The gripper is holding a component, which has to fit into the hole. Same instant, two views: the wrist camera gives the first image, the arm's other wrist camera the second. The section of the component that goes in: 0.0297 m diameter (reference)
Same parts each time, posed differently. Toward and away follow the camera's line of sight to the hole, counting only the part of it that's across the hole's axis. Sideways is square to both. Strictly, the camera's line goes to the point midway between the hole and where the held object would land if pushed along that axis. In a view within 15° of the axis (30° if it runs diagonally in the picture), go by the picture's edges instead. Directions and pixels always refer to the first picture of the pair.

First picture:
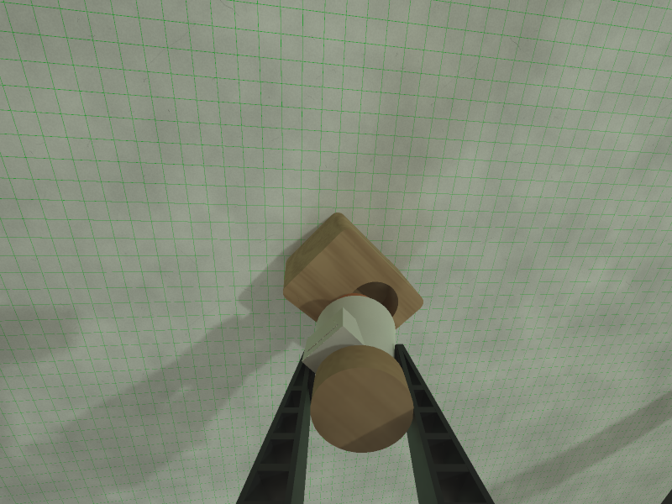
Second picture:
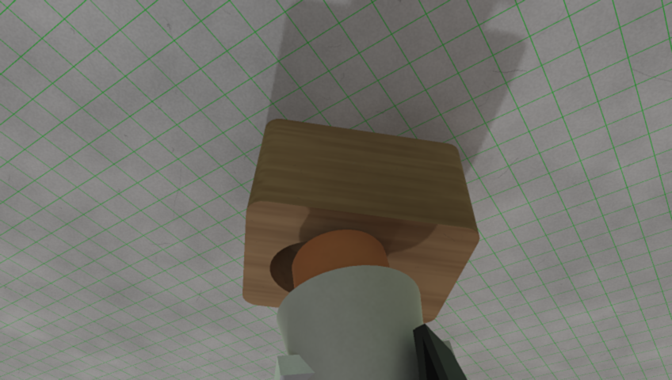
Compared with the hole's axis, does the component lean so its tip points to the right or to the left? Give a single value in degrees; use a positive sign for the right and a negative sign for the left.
6
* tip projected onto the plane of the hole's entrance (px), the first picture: (353, 312)

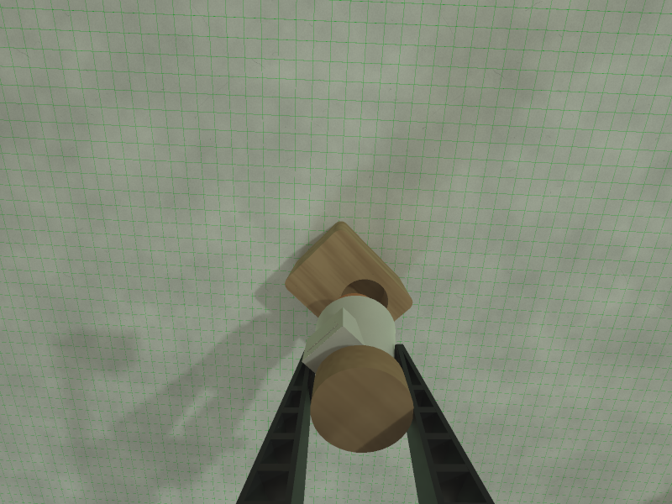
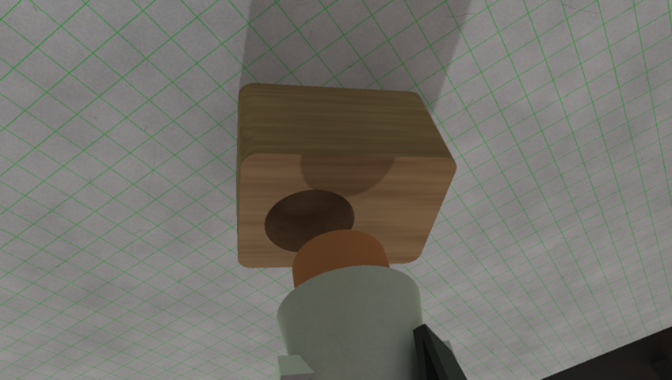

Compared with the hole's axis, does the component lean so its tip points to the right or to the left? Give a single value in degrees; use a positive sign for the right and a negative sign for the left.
0

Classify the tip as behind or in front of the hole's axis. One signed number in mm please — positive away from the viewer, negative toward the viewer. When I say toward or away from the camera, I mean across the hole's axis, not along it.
-2
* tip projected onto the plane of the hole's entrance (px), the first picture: (352, 300)

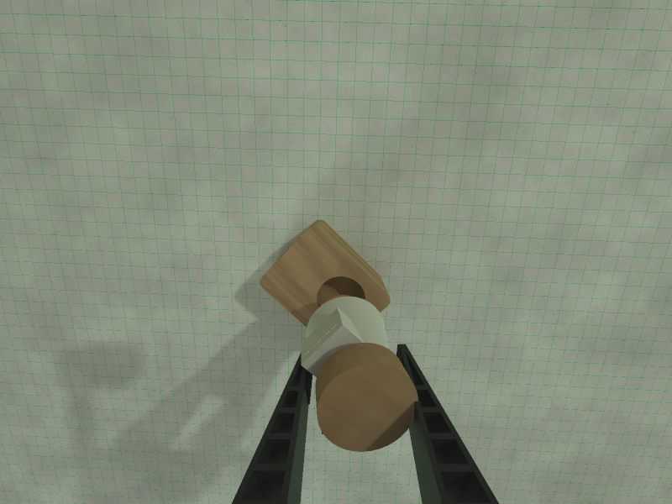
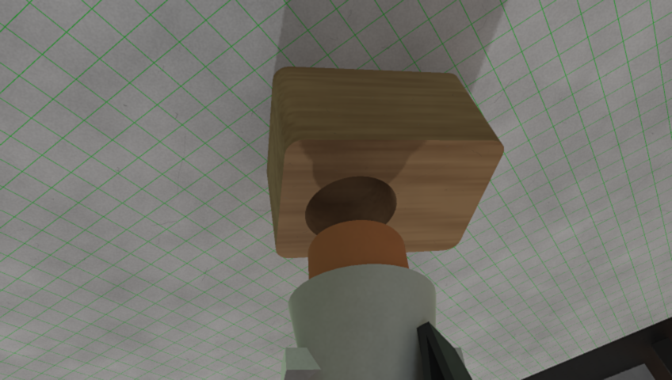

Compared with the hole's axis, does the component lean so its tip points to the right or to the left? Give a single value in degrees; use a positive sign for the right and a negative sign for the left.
-8

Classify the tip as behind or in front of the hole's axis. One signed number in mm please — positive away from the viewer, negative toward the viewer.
4
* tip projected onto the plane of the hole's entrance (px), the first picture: (341, 305)

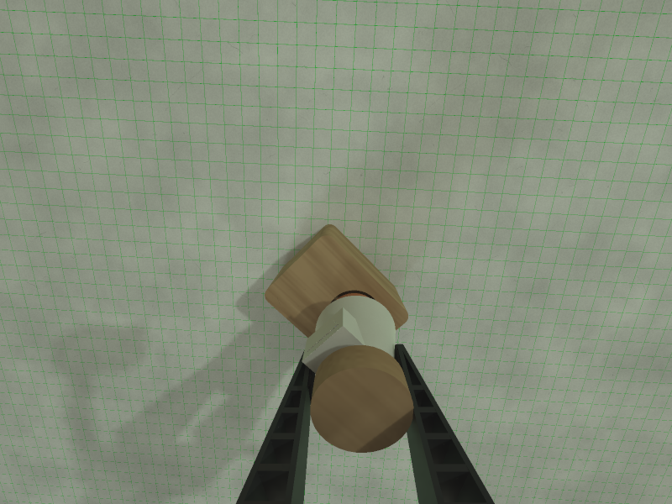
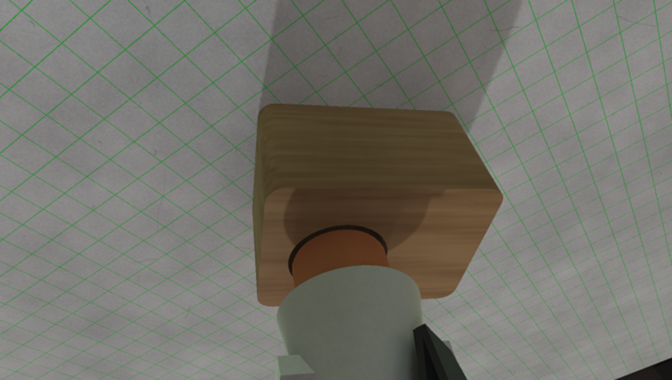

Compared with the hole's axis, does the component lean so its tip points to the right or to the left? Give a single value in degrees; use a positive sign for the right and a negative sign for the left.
0

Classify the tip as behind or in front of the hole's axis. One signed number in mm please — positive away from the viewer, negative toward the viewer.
0
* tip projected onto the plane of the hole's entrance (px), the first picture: (353, 315)

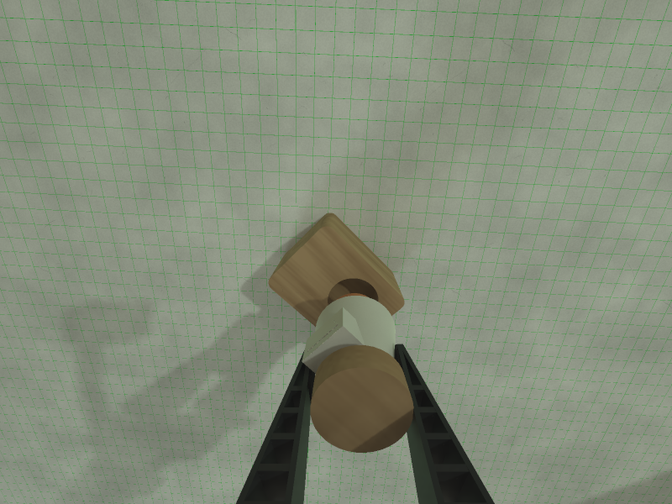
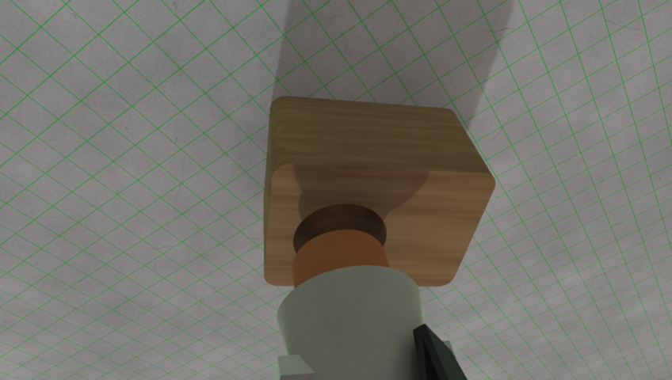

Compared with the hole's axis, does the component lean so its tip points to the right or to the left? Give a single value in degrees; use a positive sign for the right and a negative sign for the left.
-1

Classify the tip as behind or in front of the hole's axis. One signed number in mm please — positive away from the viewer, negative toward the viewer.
3
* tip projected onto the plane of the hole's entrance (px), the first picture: (353, 305)
